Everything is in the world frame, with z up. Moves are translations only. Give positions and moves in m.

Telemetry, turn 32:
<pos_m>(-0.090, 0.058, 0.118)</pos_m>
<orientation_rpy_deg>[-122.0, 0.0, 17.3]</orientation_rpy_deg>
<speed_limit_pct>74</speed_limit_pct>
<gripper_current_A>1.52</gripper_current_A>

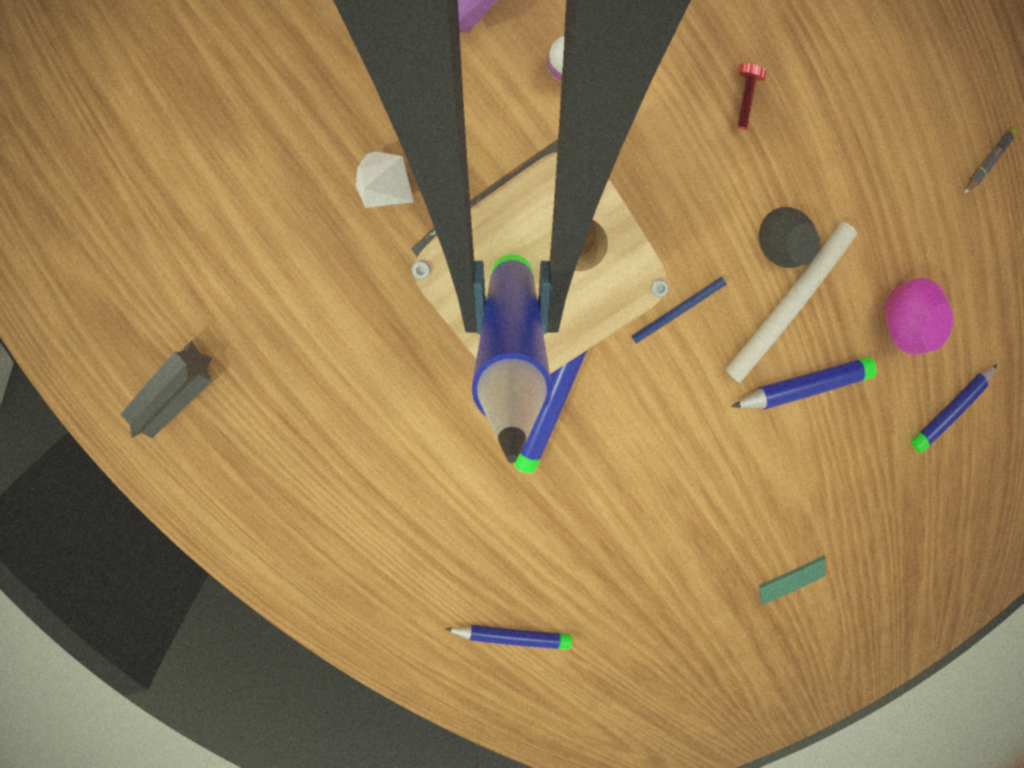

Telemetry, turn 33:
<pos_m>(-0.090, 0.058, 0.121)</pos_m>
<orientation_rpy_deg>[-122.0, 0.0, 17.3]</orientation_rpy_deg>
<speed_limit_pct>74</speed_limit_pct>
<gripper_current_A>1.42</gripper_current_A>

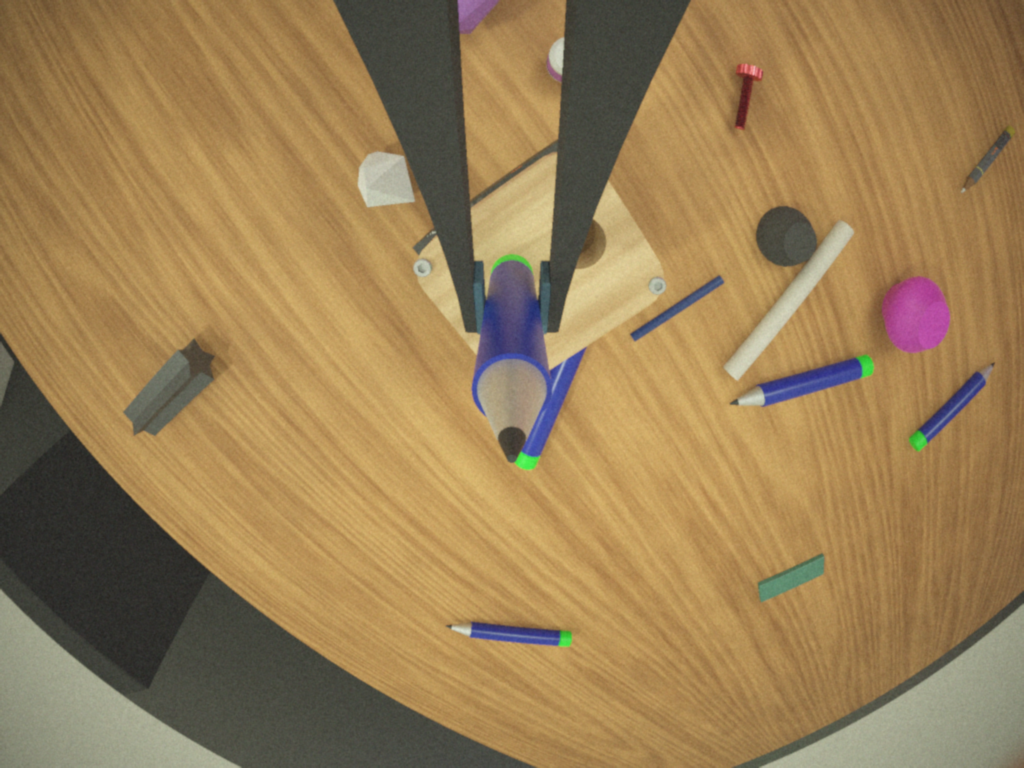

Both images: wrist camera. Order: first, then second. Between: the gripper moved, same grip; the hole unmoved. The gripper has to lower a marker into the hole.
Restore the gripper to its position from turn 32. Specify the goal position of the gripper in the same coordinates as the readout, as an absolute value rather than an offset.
(-0.090, 0.058, 0.118)

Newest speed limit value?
74%
